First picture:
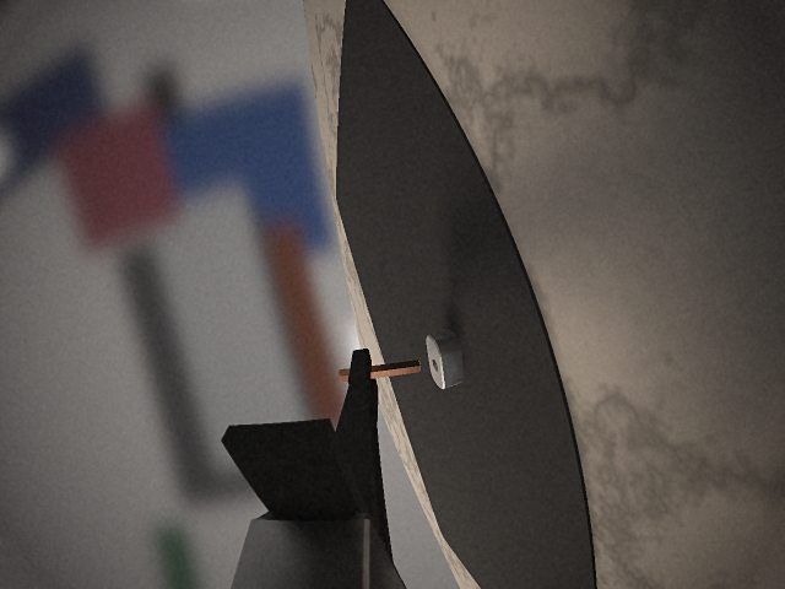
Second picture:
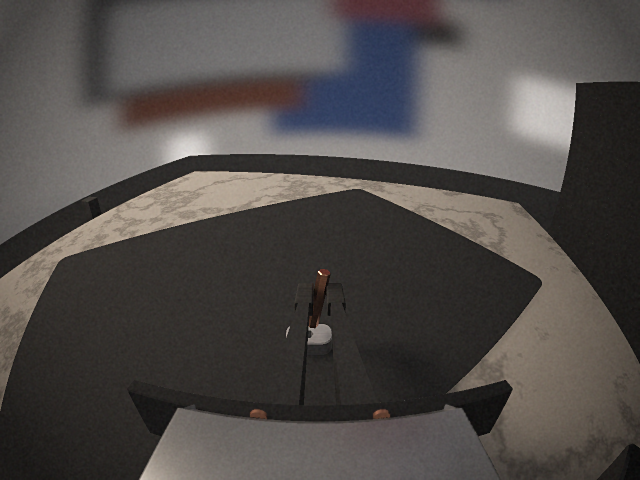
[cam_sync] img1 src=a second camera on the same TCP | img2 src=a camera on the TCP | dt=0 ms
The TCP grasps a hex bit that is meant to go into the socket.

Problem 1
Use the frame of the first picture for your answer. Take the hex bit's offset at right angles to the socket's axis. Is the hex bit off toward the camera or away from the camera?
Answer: toward the camera
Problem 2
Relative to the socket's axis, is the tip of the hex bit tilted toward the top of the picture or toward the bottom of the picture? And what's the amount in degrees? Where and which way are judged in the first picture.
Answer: 10 deg down
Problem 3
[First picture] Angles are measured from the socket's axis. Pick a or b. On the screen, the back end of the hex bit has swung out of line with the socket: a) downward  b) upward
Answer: b
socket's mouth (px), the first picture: (435,365)
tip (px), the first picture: (418,365)
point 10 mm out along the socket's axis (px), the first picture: (420,370)
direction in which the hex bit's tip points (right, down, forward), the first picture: [0.97, -0.08, 0.24]
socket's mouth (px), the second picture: (307,333)
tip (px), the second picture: (312,325)
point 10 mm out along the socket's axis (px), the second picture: (307,325)
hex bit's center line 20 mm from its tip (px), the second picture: (317,305)
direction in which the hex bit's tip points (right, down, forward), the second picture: [-0.18, 0.89, 0.42]
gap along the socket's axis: 10 mm
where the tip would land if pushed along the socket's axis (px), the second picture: (312,334)
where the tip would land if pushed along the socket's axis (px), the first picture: (434,360)
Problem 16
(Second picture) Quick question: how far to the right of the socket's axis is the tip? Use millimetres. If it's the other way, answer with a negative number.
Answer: 4
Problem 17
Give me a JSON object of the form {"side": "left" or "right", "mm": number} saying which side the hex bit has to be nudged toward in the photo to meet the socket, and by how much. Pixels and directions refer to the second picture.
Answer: {"side": "left", "mm": 4}
